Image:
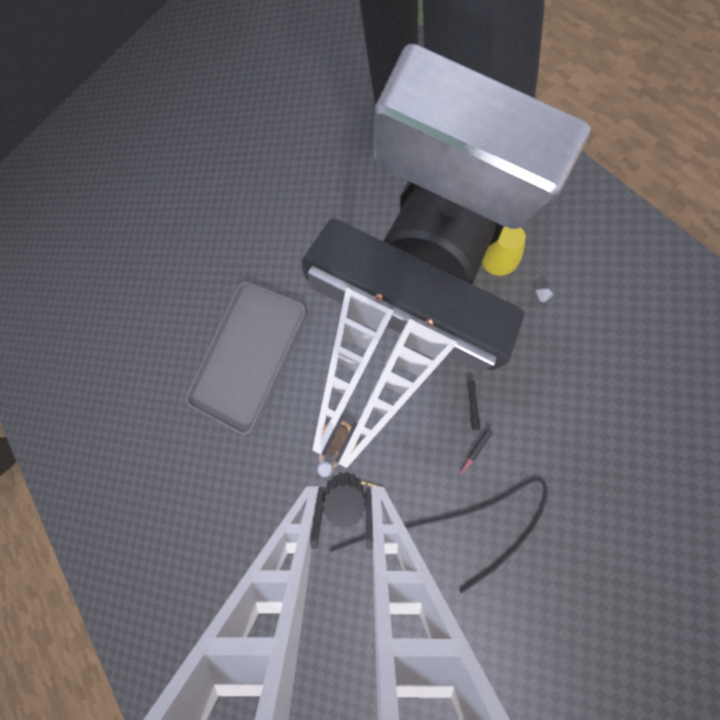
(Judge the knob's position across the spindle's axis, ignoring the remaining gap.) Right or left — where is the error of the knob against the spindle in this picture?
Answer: Right

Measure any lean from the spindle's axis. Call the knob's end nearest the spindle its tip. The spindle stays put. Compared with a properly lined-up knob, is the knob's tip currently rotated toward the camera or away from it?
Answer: The tip is rotated 4° toward the camera.

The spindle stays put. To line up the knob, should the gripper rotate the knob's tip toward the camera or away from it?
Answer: Rotate the tip 4° away from the camera.

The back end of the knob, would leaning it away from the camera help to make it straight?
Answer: No

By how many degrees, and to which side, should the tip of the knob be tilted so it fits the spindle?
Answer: 4° to the right

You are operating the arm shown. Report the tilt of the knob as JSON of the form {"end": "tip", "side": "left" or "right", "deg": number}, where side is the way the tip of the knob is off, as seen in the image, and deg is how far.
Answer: {"end": "tip", "side": "left", "deg": 4}
